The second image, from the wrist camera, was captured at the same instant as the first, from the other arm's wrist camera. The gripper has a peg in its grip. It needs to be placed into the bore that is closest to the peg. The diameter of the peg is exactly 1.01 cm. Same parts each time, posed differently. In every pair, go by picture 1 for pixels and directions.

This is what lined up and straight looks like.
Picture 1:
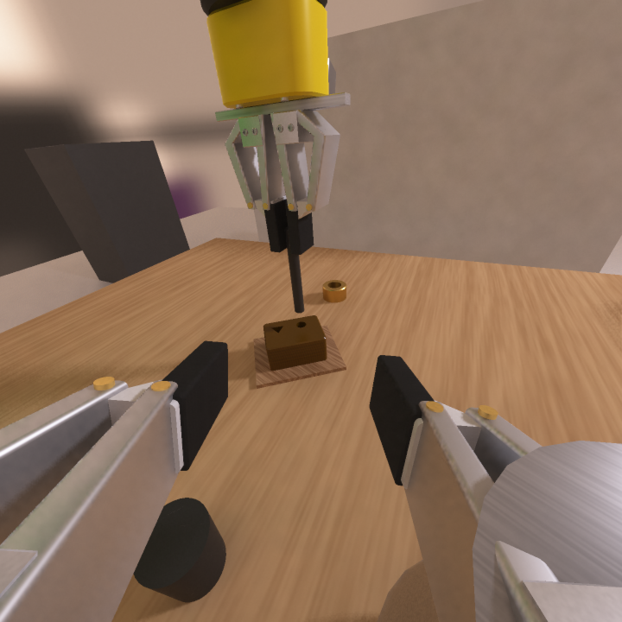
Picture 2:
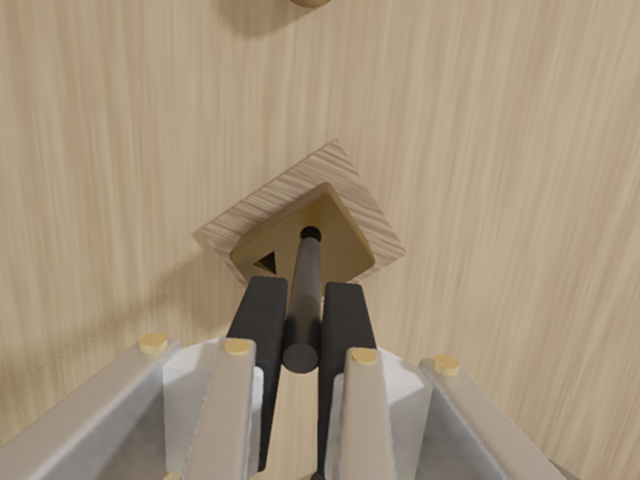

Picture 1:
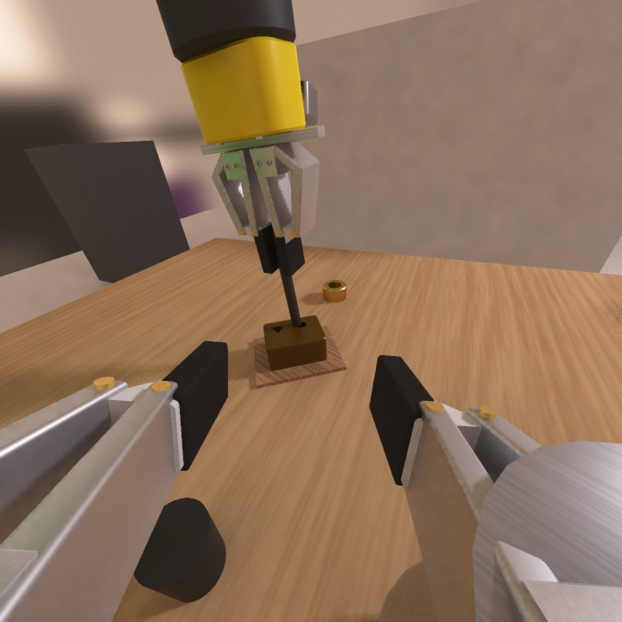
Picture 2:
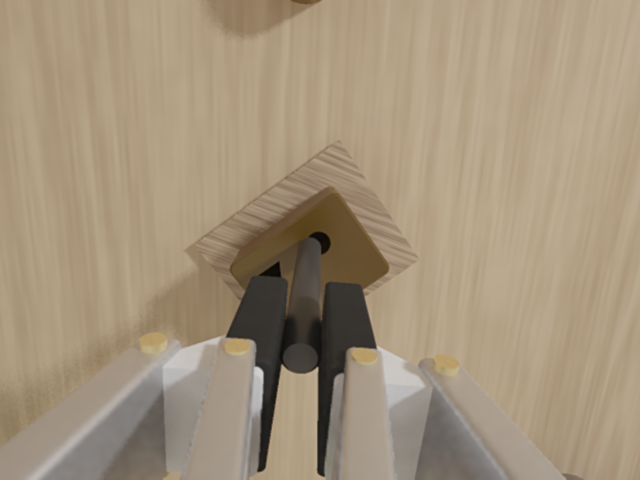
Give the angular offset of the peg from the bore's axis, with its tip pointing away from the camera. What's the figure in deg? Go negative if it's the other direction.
2
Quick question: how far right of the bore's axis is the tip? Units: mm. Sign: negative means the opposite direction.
-4
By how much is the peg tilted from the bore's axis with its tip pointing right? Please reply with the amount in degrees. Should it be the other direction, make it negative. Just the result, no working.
4

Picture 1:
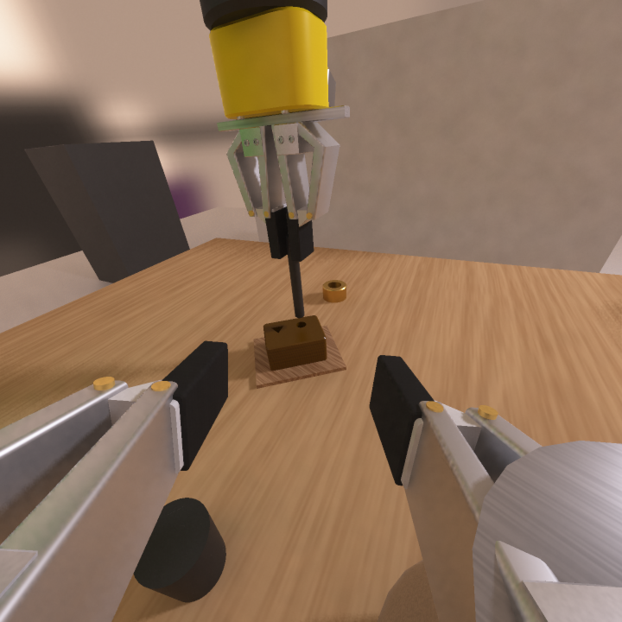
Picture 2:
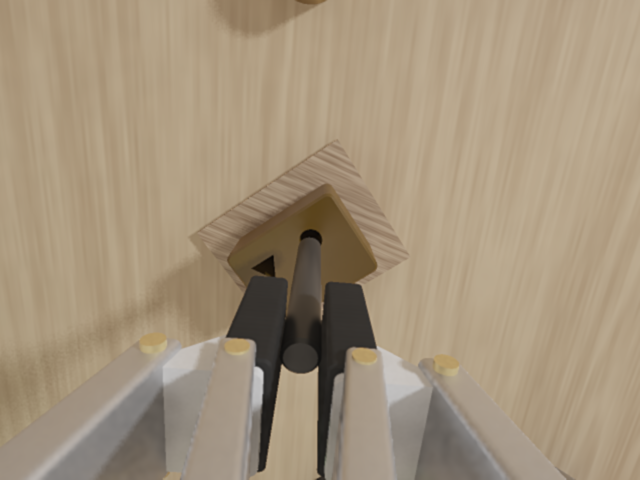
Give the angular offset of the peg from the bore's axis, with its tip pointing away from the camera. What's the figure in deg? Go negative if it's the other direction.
0
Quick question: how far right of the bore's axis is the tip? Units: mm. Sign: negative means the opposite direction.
0
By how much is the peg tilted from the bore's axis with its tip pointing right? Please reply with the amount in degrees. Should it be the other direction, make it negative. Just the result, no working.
0

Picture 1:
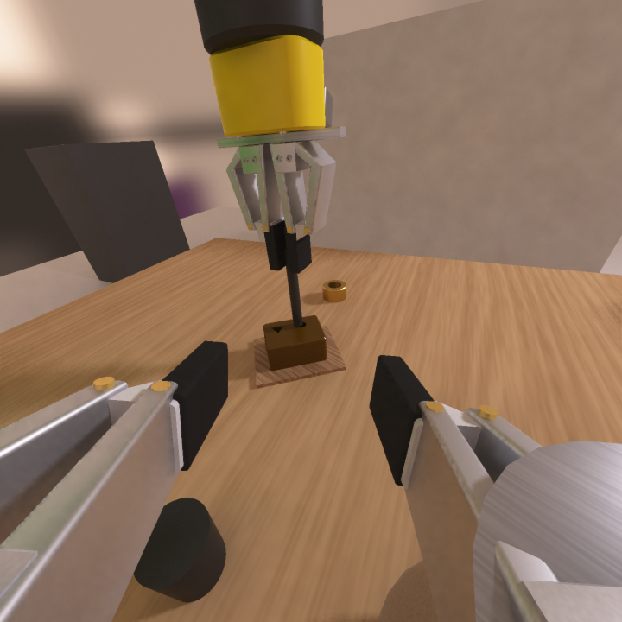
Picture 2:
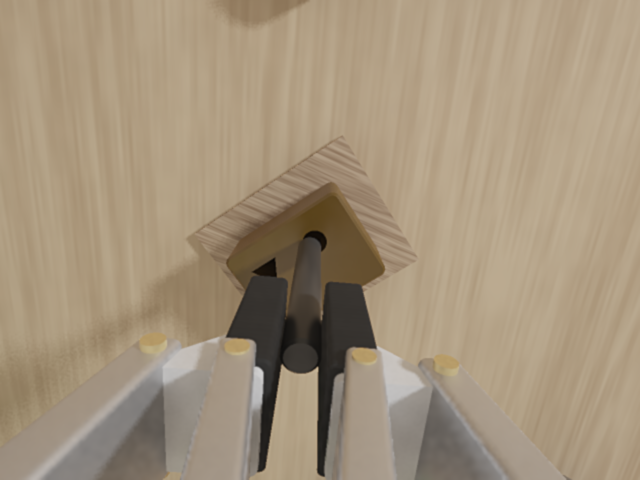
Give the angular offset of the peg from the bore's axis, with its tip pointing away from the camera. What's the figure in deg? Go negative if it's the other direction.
0
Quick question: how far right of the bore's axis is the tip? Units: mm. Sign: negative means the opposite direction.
-3
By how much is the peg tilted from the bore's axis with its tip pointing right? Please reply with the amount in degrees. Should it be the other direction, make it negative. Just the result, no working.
0

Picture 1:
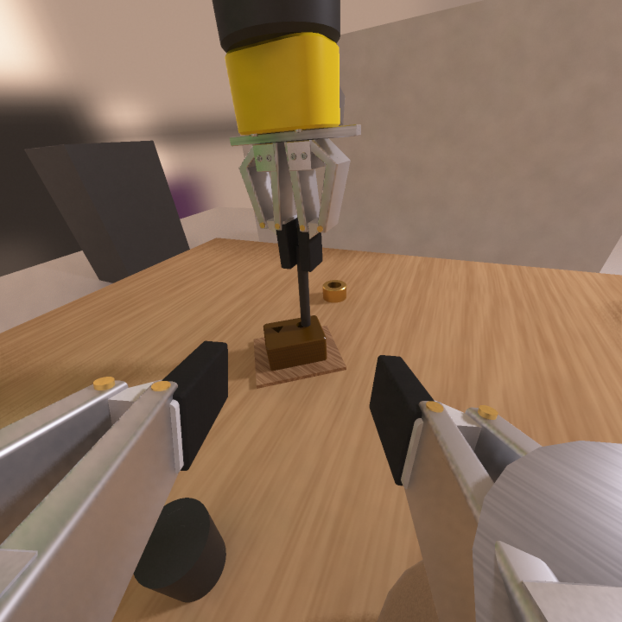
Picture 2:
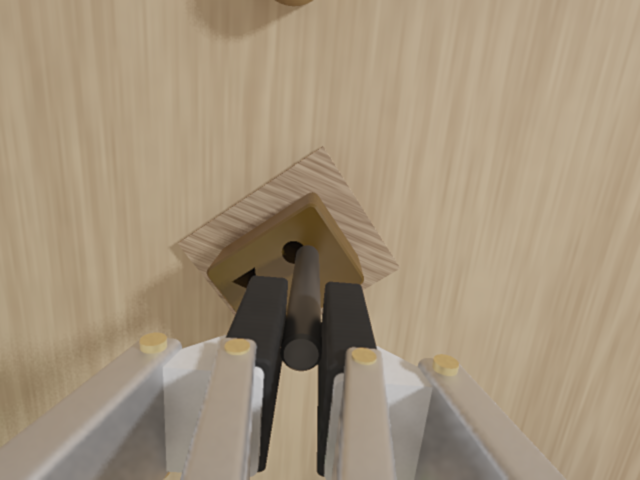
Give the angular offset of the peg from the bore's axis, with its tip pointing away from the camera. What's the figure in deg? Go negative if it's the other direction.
-2
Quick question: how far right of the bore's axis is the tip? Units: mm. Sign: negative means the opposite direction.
5
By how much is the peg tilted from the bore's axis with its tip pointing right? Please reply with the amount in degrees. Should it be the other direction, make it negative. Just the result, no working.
-2

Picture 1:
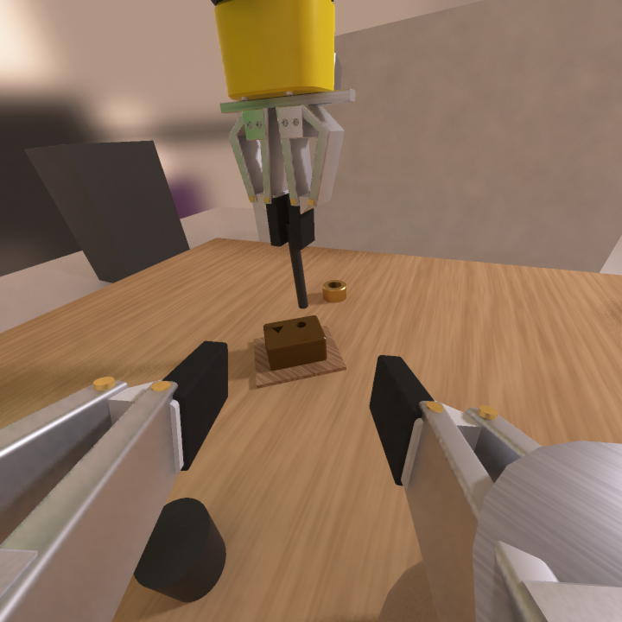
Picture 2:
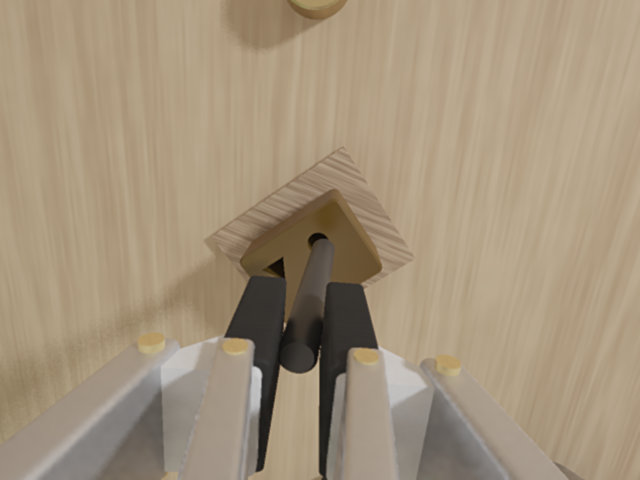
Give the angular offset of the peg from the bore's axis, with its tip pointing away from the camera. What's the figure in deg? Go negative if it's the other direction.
-2
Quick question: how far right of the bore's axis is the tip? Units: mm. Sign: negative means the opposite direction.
4
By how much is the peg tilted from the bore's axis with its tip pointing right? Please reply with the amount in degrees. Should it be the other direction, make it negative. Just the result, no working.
2
